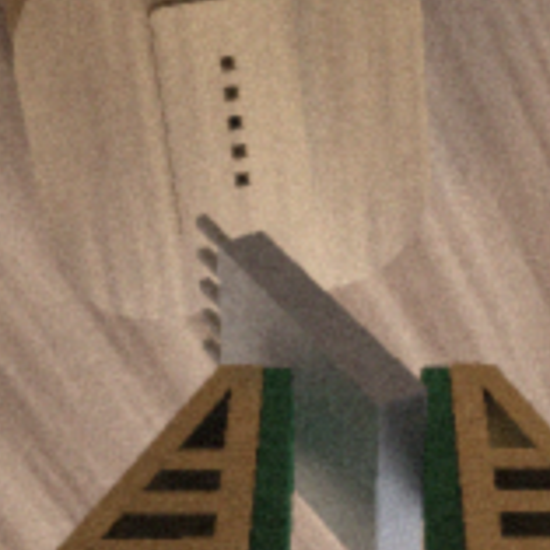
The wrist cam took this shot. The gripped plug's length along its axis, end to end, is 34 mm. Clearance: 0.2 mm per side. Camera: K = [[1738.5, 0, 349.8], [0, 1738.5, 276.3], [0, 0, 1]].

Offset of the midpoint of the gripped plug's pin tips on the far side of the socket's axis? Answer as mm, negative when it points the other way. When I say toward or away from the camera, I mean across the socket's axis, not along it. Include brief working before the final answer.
Tip at (204, 283), socket at (235, 122)
Gap along the axis ≈ 26.0 mm
Pushed straight in, it lands at (166, 153)
Its miss has a component of 8.7 px away from the camera
Scale that way ≈ 8.29 px/mm
Offset = 8.7 / 8.29 = 1.0 mm
Answer: 1.0
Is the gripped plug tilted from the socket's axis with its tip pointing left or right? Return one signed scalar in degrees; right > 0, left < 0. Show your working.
Tip at (204, 283)
30 mm back along its center line: (375, 461)
If it were straight, that would be at (261, 481)
The difference has a component of 114.4 px right
At about 12.38 px/mm, that's 114.4 / 12.38 = 9.2 mm
Its back end leans asin(9.2 / 30) = 18° that way, so its tip points left
Answer: -18
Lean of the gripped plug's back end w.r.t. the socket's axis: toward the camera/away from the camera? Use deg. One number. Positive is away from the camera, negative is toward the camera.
6
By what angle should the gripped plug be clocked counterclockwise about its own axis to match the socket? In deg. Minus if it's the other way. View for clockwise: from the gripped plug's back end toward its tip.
4
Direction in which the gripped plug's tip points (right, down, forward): [-0.53, -0.48, 0.70]
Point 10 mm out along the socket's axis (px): (252, 167)
